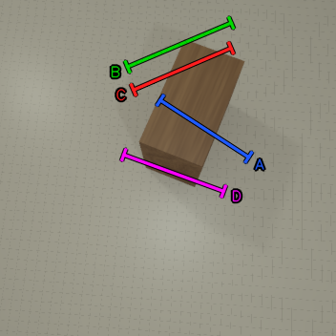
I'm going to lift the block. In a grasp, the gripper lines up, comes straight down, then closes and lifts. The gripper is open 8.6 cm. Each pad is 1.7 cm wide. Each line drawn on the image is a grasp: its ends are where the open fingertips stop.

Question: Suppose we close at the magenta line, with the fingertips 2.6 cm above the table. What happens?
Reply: It's held firmly, and lifts cleanly.
